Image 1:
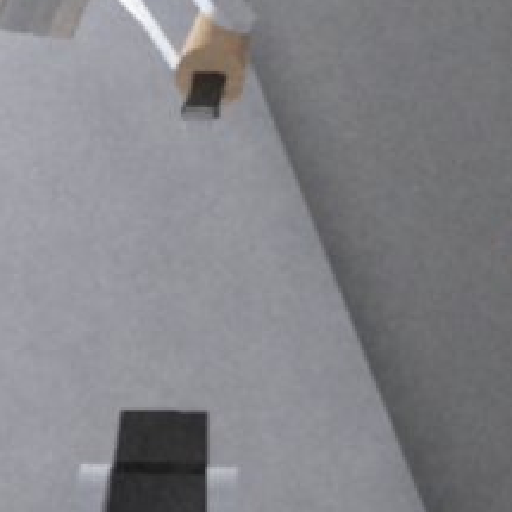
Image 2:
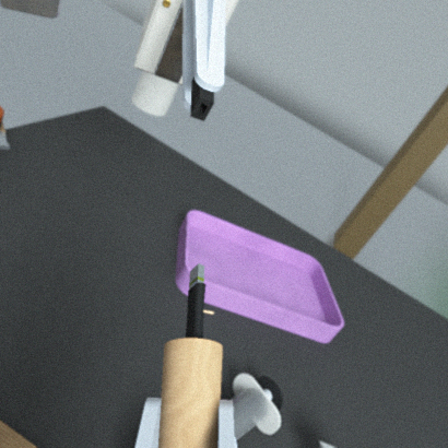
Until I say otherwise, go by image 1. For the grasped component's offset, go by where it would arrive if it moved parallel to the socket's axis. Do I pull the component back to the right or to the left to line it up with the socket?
left
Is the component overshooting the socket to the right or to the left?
right
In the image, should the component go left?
Yes
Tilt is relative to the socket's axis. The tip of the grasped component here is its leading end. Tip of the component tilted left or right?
Left
